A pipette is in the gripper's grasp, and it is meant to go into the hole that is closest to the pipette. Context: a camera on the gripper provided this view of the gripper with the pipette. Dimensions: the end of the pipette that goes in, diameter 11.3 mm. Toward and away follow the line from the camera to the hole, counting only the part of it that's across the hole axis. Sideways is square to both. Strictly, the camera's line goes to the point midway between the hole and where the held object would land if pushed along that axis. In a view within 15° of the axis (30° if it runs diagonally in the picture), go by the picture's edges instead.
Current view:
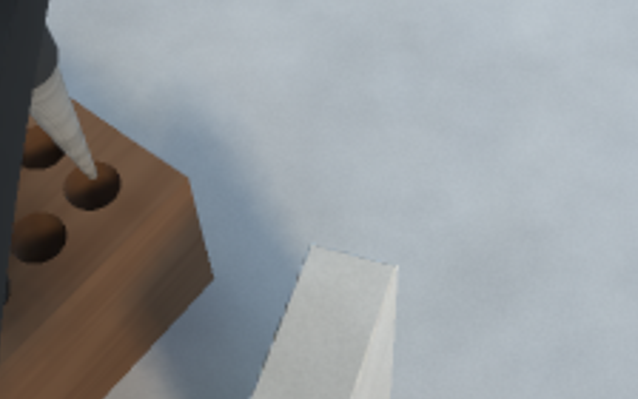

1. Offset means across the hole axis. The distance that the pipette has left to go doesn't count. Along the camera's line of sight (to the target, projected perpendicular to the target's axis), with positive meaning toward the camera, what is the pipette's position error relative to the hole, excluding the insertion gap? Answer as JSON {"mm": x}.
{"mm": -2}
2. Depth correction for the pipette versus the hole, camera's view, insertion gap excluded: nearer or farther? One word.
nearer
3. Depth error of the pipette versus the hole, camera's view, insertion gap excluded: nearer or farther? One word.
farther
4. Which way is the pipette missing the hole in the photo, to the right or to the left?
It's missing it to the right.
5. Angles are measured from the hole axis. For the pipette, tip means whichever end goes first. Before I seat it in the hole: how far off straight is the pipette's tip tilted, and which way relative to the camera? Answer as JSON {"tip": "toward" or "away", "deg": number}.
{"tip": "away", "deg": 6.6}
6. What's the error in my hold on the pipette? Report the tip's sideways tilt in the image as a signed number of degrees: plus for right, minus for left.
6.2°
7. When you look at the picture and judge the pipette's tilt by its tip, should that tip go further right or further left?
The tip should go further left.
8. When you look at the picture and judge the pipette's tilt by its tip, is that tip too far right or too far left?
The tip is too far right.
